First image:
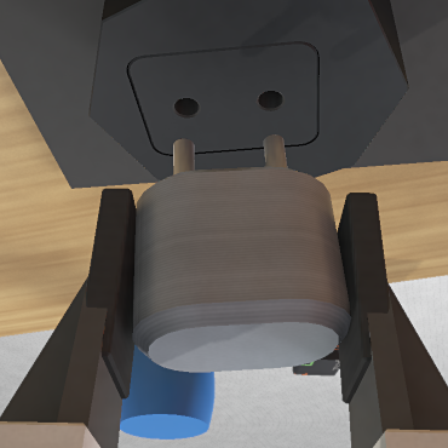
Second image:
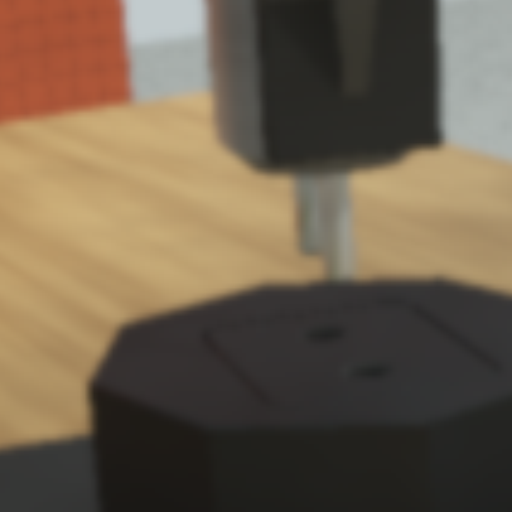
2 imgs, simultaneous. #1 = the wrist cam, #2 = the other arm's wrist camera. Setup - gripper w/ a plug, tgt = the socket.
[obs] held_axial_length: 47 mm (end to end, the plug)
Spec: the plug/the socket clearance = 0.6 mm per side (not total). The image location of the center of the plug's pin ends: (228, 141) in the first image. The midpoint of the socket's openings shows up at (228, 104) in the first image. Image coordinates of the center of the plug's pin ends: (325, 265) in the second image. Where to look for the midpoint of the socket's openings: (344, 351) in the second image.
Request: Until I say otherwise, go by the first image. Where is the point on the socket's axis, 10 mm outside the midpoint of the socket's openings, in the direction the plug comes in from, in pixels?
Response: (228, 138)

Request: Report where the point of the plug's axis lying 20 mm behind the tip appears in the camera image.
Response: (234, 220)

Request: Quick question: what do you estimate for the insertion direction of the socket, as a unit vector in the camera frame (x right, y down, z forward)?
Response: [-0.01, -0.84, 0.54]

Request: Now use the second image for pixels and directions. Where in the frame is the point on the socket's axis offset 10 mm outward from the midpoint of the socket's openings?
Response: (340, 281)

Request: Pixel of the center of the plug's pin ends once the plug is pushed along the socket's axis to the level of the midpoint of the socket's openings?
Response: (330, 352)

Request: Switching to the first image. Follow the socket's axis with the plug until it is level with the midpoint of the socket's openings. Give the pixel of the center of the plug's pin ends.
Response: (228, 98)

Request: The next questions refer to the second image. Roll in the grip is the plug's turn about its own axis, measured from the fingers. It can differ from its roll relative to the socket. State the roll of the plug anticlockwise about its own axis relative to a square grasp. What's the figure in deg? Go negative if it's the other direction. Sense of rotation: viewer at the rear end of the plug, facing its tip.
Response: 0

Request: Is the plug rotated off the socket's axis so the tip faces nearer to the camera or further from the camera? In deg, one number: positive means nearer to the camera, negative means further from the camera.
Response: 3

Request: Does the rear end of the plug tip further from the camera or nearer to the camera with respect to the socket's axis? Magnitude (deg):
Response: 3° further

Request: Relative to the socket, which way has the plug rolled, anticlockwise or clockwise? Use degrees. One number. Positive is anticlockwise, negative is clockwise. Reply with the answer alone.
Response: -7

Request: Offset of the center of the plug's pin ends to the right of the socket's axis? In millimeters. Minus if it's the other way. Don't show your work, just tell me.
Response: -2

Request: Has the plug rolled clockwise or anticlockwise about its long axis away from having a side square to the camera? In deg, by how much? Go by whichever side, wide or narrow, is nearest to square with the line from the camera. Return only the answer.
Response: 11° anticlockwise
